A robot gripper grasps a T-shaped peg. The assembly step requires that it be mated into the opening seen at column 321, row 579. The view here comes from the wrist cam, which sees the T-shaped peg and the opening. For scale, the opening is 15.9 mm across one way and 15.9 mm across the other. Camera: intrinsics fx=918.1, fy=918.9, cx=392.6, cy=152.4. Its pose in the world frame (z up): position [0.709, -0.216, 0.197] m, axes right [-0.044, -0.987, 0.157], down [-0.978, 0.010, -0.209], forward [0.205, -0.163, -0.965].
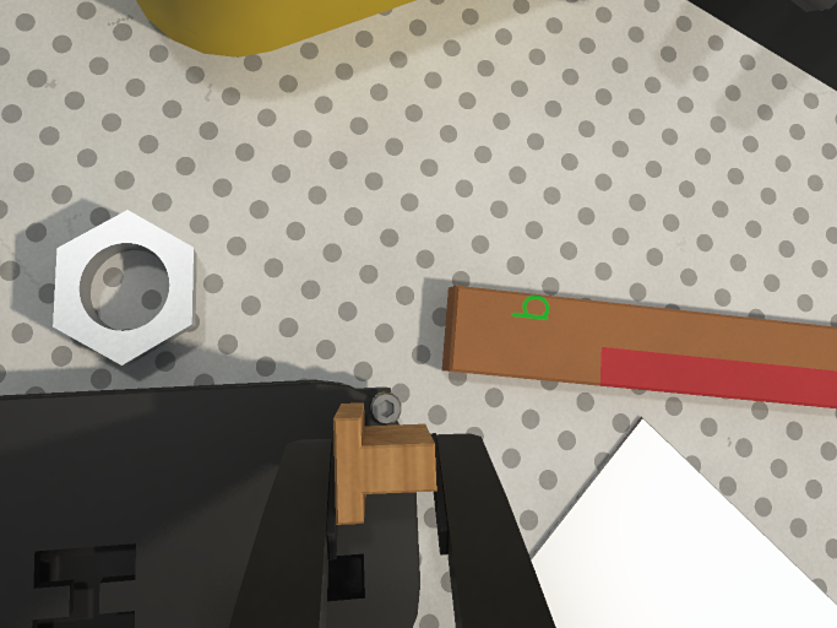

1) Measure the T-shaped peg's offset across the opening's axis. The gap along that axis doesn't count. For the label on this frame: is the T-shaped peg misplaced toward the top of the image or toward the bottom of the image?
Top
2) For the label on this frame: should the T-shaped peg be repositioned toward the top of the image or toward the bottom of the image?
Bottom
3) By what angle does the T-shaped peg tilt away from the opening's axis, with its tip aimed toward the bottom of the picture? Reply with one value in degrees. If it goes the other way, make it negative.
-1
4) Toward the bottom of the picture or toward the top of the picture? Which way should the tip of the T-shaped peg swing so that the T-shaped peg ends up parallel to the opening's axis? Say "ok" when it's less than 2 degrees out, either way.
ok
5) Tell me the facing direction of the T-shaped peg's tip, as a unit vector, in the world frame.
[0.02, -0.14, -0.99]
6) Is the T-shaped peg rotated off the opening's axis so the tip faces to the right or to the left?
right
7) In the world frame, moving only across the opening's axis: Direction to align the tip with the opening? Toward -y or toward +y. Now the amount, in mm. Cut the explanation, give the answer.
+y, 11.1 mm
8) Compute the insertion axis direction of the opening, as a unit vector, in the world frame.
[0.00, 0.00, -1.00]
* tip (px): (384, 445)
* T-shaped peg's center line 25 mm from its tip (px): (385, 464)
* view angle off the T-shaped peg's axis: 7 degrees
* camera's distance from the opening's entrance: 18.7 cm
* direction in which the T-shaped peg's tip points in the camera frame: [-0.01, 0.19, 0.98]
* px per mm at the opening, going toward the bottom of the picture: 5.8
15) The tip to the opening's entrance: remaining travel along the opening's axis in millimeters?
Can't tell exactly when looking along the axis: about 5 to 25 mm. A look from the side would help.
